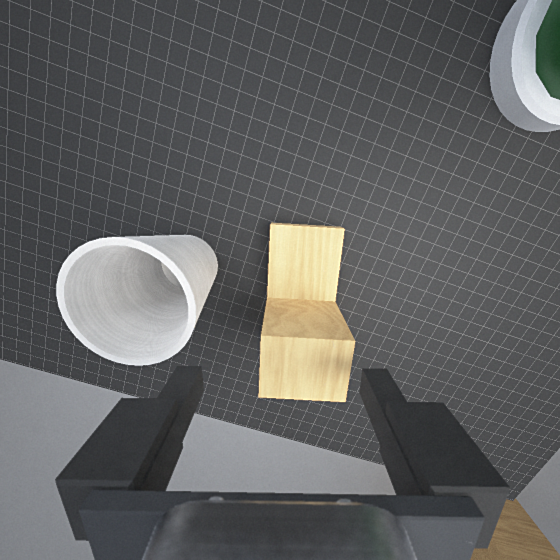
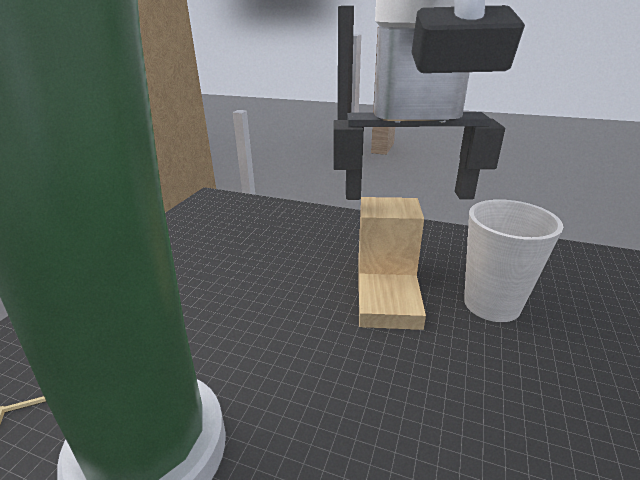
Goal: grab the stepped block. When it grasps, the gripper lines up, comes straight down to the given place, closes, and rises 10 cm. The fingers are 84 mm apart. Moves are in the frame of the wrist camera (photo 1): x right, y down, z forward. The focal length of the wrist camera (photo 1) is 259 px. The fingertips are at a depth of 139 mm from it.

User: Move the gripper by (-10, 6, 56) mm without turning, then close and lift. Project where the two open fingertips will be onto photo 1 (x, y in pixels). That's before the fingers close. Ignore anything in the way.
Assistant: (212, 357) and (323, 358)

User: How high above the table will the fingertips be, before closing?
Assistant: 35 mm

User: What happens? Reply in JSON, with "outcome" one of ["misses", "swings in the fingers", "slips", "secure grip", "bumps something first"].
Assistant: {"outcome": "bumps something first"}

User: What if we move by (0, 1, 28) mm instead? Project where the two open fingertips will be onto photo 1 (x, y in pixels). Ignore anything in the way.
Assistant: (216, 361) and (346, 363)

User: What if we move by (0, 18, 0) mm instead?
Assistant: (203, 409) and (360, 412)
